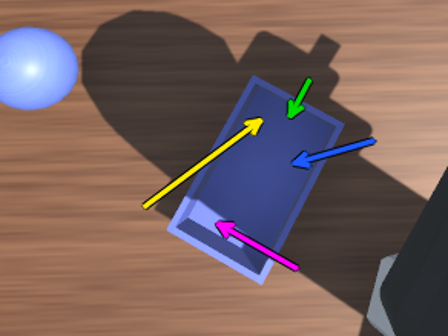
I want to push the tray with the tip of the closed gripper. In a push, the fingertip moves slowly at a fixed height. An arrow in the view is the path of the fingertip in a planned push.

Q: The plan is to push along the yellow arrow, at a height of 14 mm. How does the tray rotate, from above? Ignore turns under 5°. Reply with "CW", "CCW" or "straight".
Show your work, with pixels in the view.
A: The push goes from [145, 206] to [259, 120].
In the view, it goes mostly right.
The center of mass is at [260, 172].
The push's line passes above the center of mass.
Pushing right, above the center of mass, turns it clockwise.
Answer: CW
